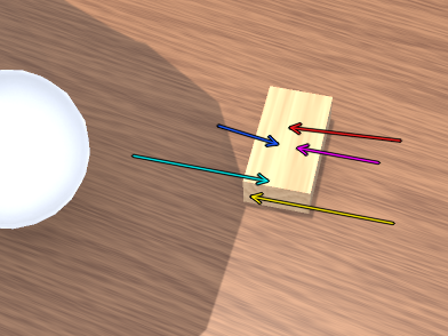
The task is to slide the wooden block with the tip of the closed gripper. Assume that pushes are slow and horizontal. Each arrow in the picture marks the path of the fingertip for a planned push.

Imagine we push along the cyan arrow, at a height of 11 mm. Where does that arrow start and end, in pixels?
From (133, 155) to (267, 180)

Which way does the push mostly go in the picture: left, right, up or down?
right

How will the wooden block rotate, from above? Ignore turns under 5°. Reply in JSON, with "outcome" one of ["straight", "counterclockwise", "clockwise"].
{"outcome": "counterclockwise"}
